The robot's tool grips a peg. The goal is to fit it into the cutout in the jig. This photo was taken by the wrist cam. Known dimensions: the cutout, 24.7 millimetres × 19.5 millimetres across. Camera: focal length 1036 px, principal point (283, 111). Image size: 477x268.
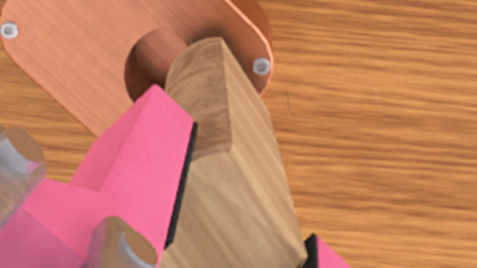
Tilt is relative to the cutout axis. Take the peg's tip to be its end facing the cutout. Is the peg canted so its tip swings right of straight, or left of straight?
Left
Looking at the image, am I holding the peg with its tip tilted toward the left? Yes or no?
Yes
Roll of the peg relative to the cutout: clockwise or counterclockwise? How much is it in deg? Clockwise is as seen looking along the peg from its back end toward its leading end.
clockwise, 12 degrees
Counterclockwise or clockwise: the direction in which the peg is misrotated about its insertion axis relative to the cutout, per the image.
clockwise
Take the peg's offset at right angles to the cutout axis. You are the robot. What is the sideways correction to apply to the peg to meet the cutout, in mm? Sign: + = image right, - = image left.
-10.2 mm
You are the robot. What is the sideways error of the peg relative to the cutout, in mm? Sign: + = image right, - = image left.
+10.2 mm
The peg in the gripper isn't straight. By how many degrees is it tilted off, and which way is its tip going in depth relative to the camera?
6°, tip away from the camera
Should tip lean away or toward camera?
toward
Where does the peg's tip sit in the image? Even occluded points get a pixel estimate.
(219, 89)
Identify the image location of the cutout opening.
(176, 76)
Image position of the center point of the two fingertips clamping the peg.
(225, 207)
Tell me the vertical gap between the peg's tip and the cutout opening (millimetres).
7.7 mm
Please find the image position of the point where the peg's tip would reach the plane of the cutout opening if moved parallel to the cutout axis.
(220, 79)
